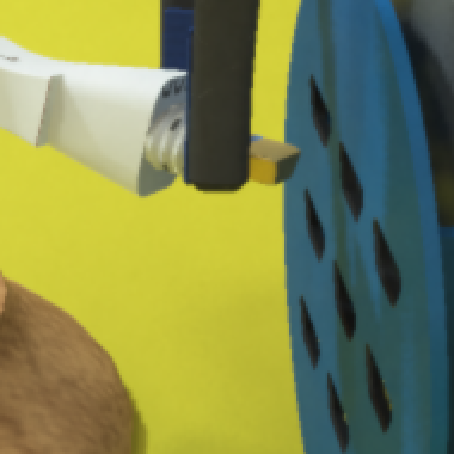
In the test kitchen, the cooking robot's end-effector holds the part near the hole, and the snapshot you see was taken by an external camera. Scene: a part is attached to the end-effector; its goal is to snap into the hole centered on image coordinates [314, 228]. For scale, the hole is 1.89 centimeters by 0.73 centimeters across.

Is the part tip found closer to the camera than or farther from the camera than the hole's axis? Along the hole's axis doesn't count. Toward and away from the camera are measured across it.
Closer
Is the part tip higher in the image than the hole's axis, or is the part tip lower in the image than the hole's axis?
Higher
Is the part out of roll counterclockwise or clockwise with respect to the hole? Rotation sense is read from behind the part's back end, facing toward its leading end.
Counterclockwise
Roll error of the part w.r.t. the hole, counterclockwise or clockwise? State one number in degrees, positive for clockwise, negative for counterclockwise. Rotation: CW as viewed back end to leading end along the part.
-17
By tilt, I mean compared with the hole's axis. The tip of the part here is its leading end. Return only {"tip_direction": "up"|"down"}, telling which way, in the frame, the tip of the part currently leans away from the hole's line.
{"tip_direction": "down"}
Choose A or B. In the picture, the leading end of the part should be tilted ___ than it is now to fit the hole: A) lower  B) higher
B
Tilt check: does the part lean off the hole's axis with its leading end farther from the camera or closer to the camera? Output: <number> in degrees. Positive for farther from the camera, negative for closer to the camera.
-24
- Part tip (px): [286, 168]
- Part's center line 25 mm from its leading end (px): [153, 129]
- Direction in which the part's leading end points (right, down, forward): [0.90, 0.27, -0.35]
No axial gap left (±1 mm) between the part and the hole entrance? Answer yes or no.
No
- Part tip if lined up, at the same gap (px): [252, 231]
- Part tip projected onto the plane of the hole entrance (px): [355, 165]
